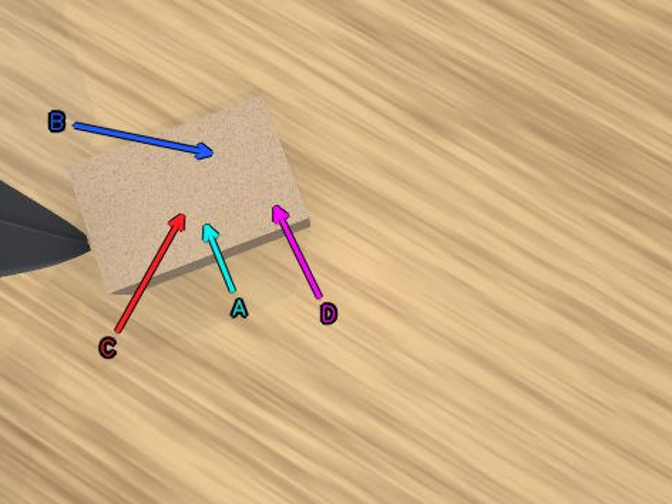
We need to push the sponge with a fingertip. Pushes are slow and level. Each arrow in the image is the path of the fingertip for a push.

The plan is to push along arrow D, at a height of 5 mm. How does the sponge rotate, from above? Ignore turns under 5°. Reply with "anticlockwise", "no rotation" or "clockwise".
anticlockwise
